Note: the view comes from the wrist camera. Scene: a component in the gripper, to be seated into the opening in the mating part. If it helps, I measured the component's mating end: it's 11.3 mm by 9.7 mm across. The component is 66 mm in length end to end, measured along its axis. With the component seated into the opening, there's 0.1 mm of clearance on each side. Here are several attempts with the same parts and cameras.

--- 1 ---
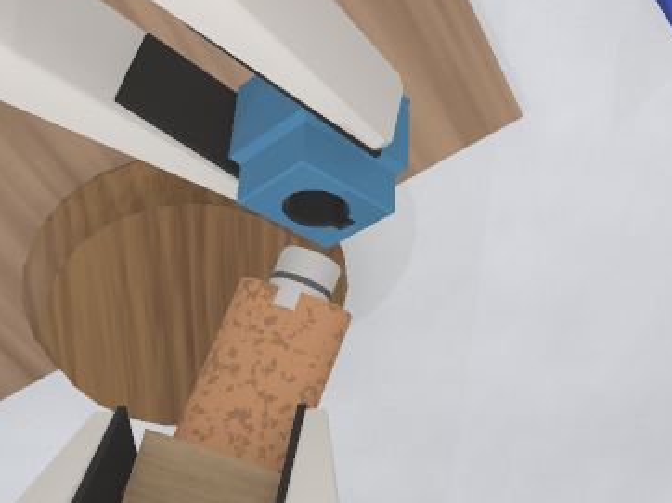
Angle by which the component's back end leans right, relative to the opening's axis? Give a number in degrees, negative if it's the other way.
-17

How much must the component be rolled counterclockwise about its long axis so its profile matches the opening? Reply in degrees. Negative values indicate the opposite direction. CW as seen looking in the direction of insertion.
42

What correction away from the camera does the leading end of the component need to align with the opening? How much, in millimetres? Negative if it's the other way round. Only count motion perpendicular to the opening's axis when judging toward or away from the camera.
0

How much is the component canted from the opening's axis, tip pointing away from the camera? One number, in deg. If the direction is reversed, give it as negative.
-14
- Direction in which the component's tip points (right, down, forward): [0.31, -0.89, 0.33]

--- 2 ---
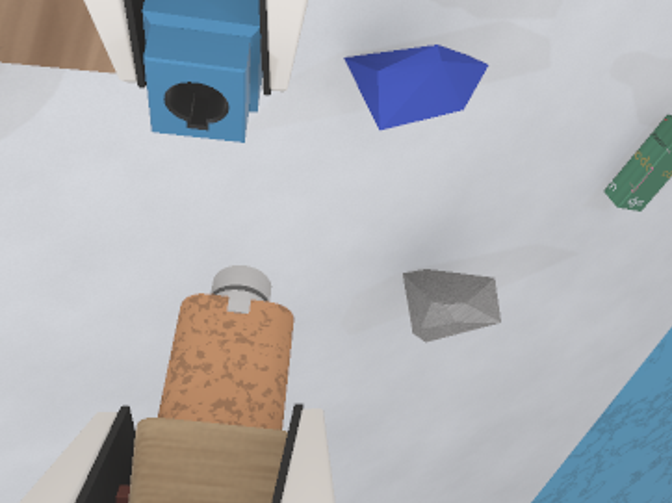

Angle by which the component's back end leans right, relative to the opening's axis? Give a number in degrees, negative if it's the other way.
-2

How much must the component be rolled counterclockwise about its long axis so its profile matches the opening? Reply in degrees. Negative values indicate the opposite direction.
3

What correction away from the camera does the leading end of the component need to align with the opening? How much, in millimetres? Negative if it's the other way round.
-9

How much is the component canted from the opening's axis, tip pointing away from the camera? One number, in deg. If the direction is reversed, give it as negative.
9
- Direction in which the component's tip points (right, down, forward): [-0.04, -0.74, 0.67]

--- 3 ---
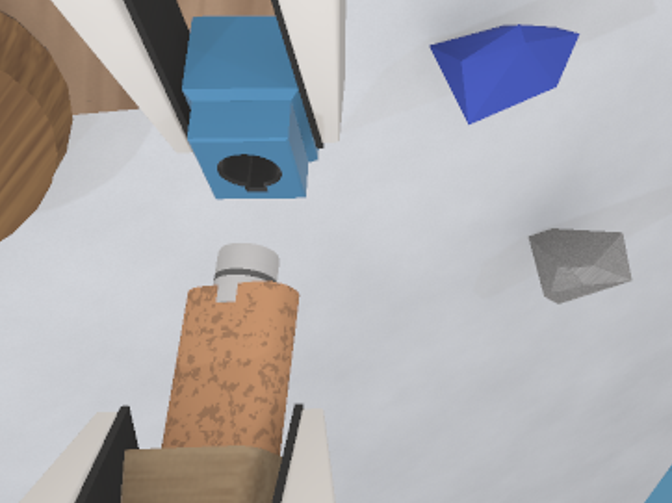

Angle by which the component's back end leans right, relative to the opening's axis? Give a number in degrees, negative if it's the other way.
-2

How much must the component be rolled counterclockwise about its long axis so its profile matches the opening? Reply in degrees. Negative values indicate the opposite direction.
-19

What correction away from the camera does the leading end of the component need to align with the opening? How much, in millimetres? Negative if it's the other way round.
5

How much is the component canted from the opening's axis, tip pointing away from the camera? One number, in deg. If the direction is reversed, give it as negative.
-3
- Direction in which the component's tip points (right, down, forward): [0.04, -0.91, 0.40]

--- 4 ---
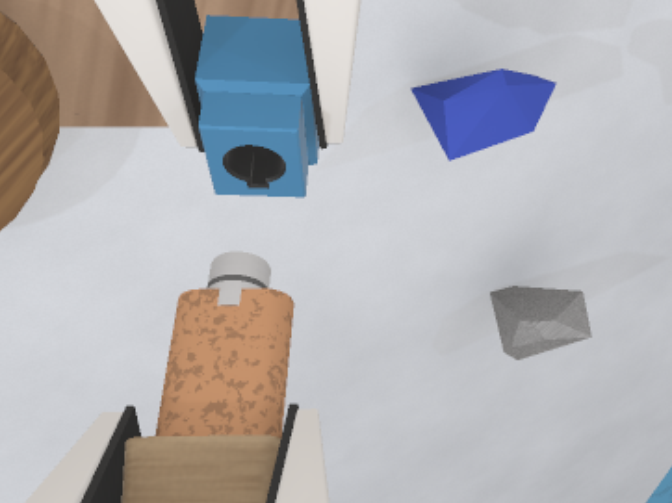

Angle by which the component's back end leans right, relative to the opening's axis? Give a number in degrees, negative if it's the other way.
0

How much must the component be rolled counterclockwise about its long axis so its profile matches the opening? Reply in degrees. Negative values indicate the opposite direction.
-5

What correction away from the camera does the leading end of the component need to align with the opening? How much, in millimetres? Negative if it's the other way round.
0

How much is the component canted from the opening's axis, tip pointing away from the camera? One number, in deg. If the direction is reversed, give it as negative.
0
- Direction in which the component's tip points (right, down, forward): [-0.02, -0.84, 0.54]

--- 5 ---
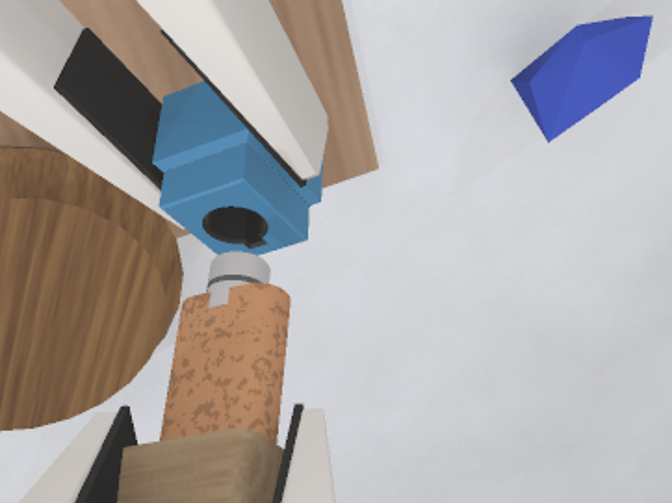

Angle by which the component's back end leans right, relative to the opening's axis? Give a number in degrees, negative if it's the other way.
-2

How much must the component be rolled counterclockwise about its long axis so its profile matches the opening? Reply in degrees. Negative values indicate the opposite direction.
2

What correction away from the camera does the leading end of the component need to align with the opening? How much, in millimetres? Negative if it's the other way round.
1

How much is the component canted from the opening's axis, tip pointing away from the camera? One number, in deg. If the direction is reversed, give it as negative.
-2
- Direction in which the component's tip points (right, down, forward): [-0.02, -0.84, 0.54]

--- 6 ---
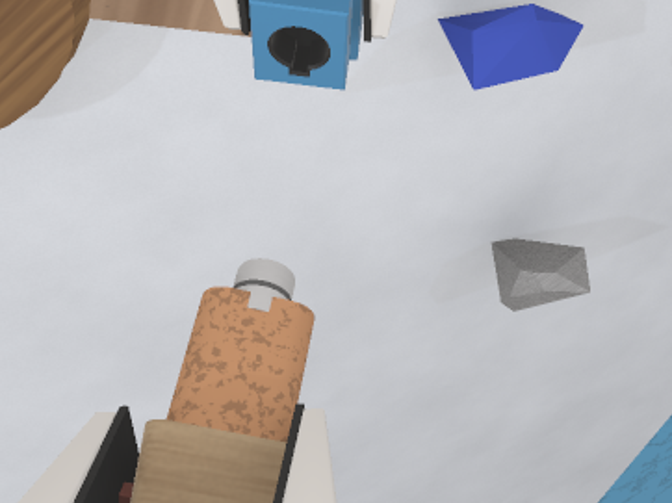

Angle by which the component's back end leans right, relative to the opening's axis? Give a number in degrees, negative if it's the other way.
-3

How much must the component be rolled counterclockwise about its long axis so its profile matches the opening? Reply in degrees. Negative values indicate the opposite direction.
8

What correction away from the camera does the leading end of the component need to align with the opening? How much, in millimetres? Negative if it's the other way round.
-14

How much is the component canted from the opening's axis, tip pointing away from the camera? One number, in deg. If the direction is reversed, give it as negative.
5
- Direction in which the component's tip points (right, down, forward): [0.07, -0.79, 0.61]

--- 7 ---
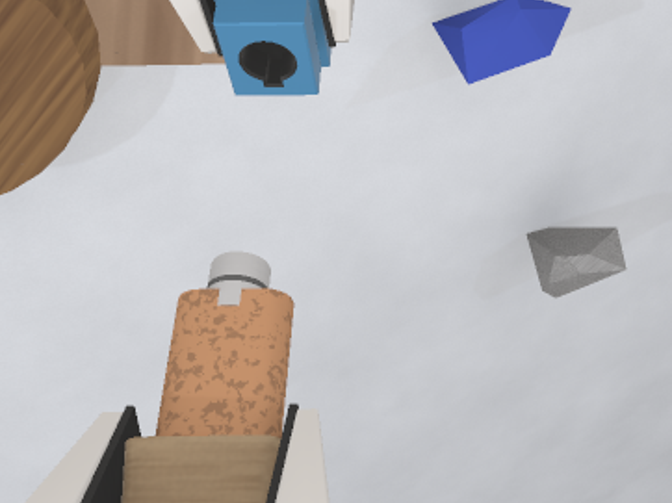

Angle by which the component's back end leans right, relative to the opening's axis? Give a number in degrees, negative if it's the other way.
0

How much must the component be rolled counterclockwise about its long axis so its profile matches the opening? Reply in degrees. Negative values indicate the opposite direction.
0

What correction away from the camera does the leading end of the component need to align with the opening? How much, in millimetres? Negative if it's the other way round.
0

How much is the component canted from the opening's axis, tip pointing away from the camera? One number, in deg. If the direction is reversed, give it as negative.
0
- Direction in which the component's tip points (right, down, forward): [-0.02, -0.84, 0.54]

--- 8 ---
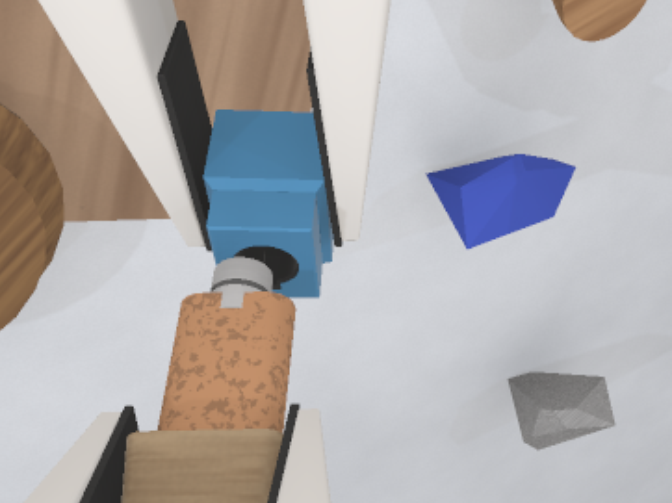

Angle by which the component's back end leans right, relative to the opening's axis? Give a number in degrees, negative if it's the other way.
0

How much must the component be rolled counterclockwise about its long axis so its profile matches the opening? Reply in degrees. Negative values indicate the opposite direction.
-4

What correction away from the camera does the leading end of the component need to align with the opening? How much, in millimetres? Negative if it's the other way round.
-2

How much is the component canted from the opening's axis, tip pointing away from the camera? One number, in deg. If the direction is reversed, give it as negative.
0
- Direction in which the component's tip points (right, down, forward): [-0.02, -0.80, 0.60]
